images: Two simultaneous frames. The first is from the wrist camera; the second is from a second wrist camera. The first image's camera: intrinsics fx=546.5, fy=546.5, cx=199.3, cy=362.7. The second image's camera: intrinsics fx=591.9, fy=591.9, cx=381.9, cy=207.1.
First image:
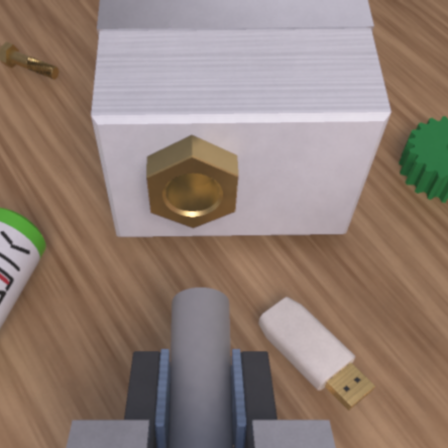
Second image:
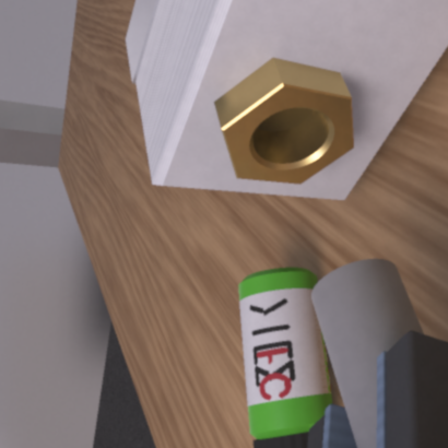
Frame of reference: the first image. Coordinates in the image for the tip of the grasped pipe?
(200, 303)

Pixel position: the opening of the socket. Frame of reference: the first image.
(192, 195)

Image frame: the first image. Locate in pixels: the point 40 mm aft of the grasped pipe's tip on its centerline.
(200, 427)

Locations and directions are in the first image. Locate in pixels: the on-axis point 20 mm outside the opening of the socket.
(193, 243)

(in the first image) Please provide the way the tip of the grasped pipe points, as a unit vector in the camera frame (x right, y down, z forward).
[0.00, -0.90, 0.43]

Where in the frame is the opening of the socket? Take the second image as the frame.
(292, 140)

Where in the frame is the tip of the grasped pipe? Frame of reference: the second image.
(355, 284)

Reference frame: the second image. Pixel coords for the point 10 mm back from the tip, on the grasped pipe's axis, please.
(371, 329)

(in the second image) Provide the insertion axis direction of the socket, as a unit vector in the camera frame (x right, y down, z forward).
[-0.33, -0.76, 0.55]

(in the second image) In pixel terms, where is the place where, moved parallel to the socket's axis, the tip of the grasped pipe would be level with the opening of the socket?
(299, 134)

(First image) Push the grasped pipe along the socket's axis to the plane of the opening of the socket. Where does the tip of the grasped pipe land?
(198, 197)

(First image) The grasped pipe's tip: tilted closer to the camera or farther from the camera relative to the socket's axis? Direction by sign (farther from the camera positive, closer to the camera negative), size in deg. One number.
0

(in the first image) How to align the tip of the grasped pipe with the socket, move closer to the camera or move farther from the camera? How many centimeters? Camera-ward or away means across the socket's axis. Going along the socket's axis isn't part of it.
Closer, 0.1 cm

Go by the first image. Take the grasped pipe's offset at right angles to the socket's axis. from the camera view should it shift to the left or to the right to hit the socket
to the left

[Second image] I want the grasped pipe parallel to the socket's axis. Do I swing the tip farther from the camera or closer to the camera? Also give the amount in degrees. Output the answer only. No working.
Farther, 1°
